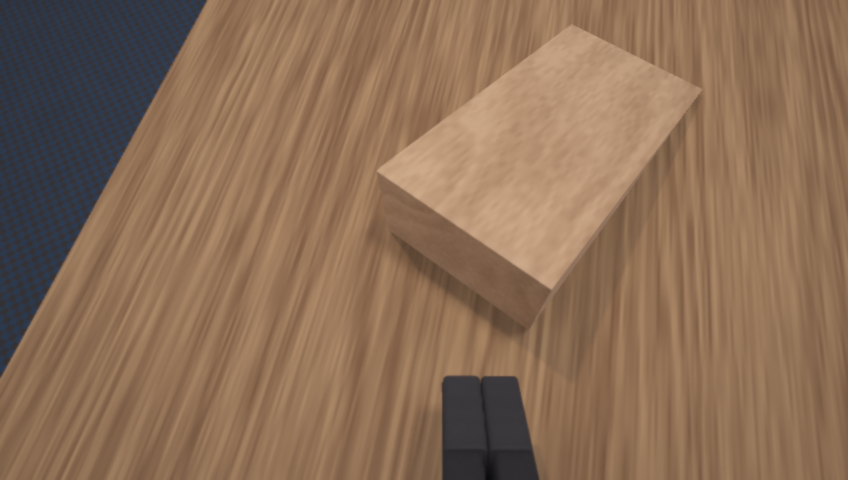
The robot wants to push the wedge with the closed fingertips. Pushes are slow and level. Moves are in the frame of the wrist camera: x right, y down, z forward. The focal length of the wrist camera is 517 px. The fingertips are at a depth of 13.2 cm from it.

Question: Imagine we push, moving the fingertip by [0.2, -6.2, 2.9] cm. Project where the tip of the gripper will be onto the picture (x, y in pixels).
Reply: [476, 178]

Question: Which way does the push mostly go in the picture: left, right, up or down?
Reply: up

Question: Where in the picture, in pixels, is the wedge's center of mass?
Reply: [532, 170]

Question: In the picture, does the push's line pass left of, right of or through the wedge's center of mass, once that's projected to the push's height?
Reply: Left of it

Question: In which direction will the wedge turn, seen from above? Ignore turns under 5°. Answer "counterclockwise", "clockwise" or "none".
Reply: clockwise

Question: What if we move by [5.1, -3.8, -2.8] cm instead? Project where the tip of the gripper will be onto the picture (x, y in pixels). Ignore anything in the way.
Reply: [747, 263]
